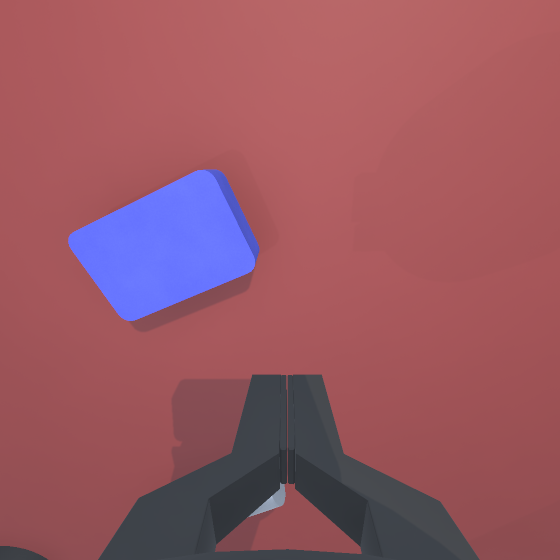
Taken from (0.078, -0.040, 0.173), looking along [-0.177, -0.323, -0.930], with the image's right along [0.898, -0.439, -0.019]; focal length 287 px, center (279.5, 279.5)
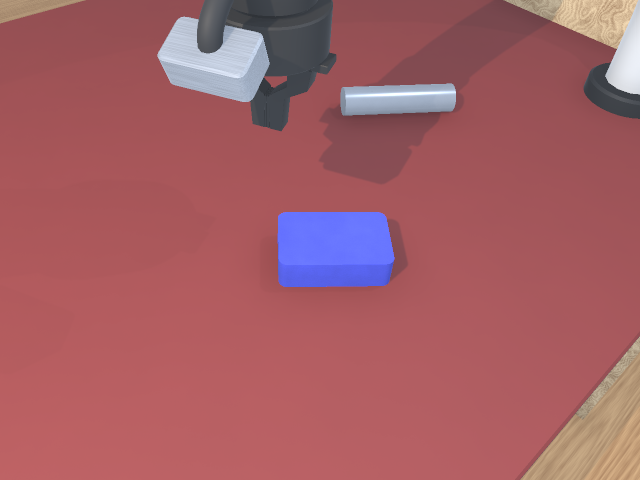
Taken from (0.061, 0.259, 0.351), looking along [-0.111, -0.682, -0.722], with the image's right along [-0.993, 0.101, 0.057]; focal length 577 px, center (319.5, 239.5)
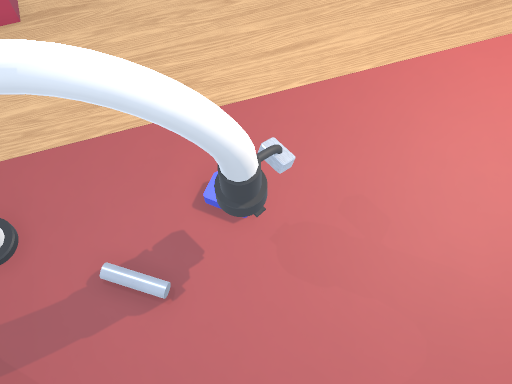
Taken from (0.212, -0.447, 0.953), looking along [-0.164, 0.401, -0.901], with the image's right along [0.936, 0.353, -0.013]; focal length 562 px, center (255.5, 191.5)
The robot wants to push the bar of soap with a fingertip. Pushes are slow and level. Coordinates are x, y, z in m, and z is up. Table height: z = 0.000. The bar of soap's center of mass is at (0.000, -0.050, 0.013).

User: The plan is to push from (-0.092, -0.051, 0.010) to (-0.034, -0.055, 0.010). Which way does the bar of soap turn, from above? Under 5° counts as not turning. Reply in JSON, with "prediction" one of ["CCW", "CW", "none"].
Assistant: {"prediction": "none"}
